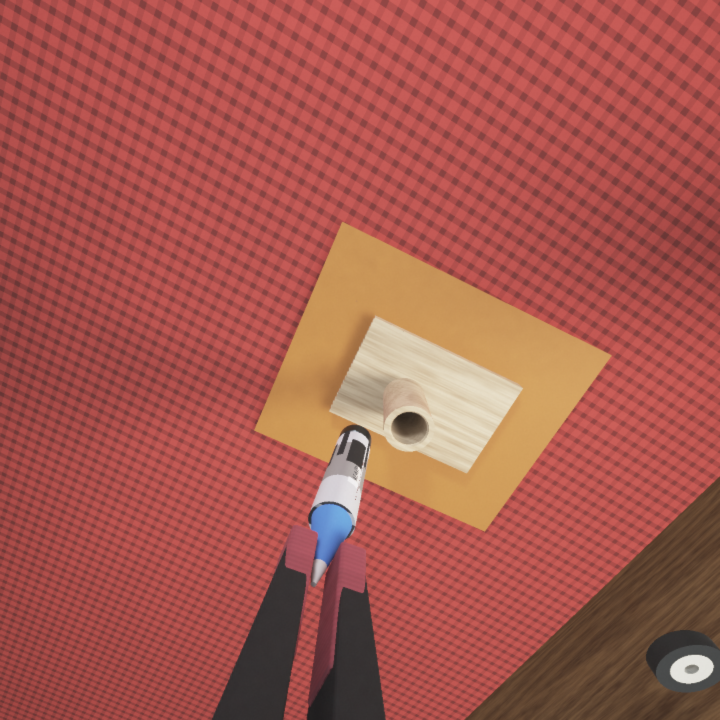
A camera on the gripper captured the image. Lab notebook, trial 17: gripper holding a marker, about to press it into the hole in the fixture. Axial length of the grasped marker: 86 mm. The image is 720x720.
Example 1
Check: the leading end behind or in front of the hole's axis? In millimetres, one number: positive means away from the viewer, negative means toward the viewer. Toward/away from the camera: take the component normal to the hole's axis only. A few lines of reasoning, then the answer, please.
Leading end at (355, 438), hole at (409, 429)
Gap along the axis ≈ 4.2 mm
Pushed straight in, it lands at (356, 434)
Its miss has a component of 5.1 px away from the viewer
Scale that way ≈ 1.73 px/mm
Offset = 5.1 / 1.73 = 2.9 mm
Answer: 2.9

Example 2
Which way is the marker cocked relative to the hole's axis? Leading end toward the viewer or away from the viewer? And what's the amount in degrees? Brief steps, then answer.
Leading end at (355, 438)
50 mm back along its center line: (337, 501)
If it were straight, that would be at (347, 504)
The difference has a component of 3.2 px toward the viewer
At about 2.25 px/mm, that's 3.2 / 2.25 = 1.4 mm
Its rear end leans asin(1.4 / 50) = 2° that way, so its leading end points away from the viewer
Answer: 2 degrees away

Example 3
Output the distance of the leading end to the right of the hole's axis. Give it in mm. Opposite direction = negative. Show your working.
Leading end at (355, 438), hole at (409, 429)
Gap along the axis ≈ 4.2 mm
Pushed straight in, it lands at (356, 434)
Its miss has a component of 53.0 px to the left
Scale that way ≈ 1.93 px/mm
Offset = 53.0 / 1.93 = 27.5 mm
Answer: -27.5

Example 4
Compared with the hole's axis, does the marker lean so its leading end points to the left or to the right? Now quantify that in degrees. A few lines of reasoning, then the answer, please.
Leading end at (355, 438)
50 mm back along its center line: (337, 501)
If it were straight, that would be at (347, 504)
The difference has a component of 9.4 px to the left
At about 2.65 px/mm, that's 9.4 / 2.65 = 3.5 mm
Its rear end leans asin(3.5 / 50) = 4° that way, so its leading end points to the right
Answer: 4 degrees right

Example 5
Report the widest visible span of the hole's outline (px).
36

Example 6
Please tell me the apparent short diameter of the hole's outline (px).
32

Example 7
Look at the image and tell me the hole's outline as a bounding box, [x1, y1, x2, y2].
[391, 412, 427, 445]

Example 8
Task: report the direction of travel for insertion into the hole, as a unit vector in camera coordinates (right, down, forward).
[0.05, -0.28, 0.96]

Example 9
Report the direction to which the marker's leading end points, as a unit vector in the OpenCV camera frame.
[0.12, -0.26, 0.96]
